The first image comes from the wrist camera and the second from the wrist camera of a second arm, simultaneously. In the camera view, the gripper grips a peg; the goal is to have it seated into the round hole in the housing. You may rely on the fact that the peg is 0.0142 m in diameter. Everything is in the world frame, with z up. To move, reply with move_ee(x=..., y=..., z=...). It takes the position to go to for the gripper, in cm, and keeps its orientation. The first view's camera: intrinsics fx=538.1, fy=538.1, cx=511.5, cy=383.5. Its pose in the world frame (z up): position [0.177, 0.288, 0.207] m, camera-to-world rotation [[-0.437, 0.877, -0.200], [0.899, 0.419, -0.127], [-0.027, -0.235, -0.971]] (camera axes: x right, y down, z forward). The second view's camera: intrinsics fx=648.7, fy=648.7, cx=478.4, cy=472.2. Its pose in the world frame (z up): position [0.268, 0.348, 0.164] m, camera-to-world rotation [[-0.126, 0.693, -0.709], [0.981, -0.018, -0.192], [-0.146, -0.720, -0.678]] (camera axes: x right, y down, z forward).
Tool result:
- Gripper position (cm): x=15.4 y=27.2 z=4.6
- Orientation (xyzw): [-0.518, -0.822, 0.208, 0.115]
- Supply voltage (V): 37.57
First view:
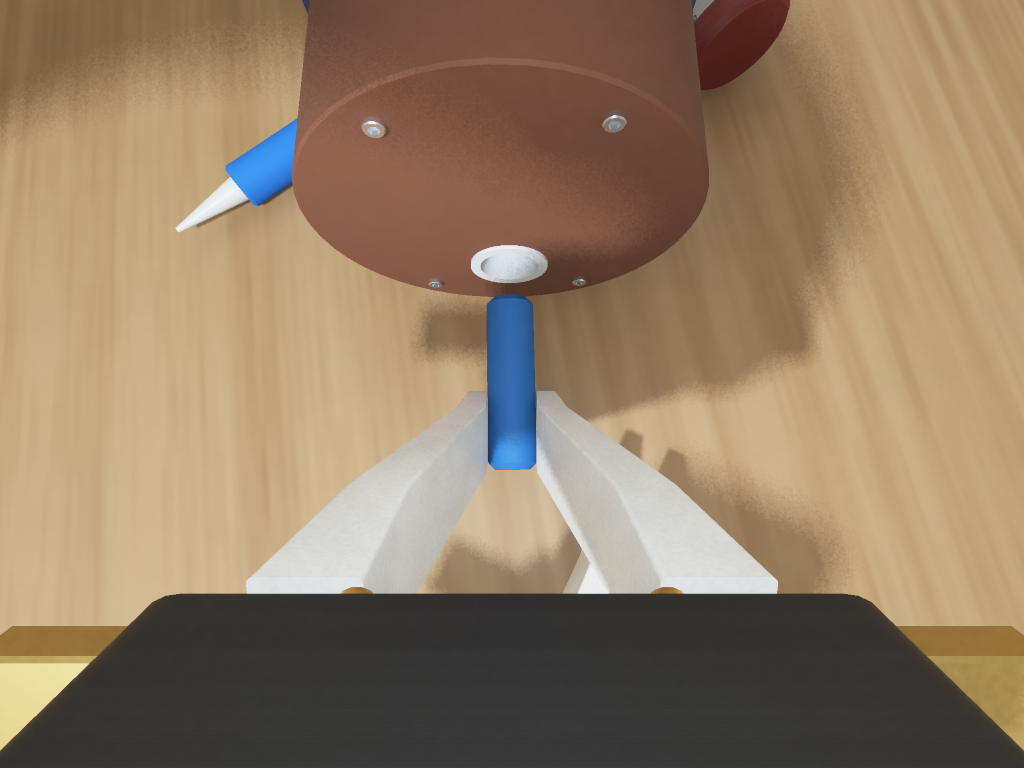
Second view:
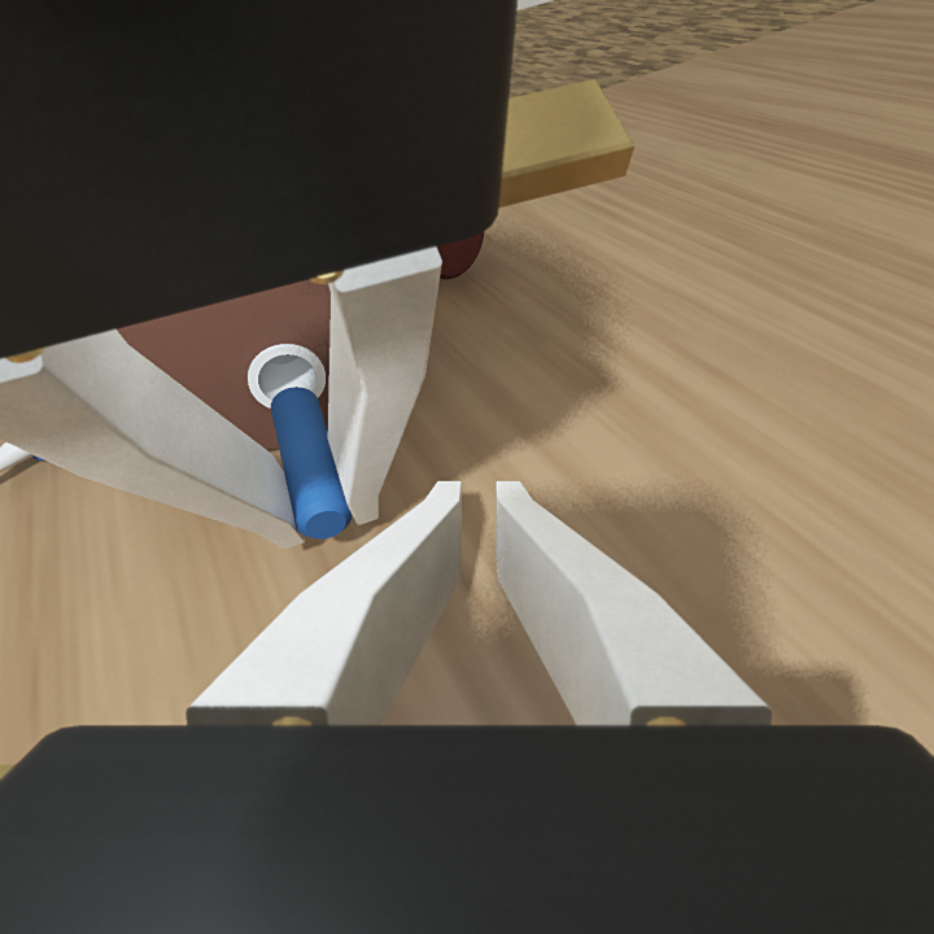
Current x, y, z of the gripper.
x=15.4 y=27.2 z=4.6

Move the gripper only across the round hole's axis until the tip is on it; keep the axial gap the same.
move_ee(x=15.4, y=27.2, z=4.8)
